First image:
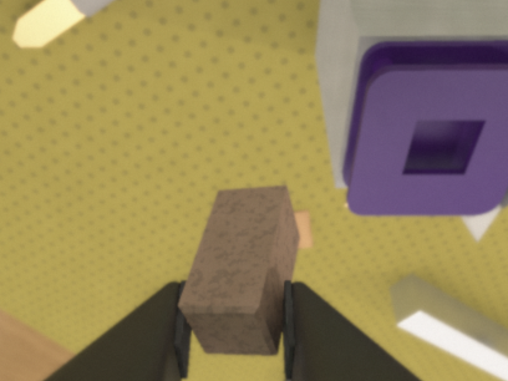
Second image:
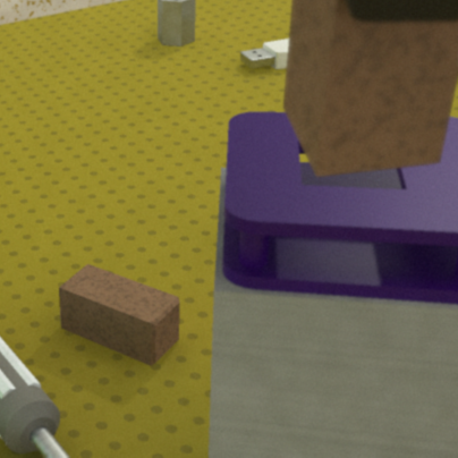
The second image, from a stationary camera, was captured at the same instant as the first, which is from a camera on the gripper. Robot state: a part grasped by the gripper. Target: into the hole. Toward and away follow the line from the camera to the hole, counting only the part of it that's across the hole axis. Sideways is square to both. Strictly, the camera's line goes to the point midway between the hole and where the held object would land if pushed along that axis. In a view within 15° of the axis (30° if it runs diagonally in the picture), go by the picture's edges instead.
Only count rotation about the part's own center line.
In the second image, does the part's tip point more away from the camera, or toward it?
Away

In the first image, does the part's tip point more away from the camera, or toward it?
Away

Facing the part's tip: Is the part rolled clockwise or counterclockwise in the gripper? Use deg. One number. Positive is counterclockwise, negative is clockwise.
-15

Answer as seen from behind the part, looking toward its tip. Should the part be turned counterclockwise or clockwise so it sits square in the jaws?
Clockwise
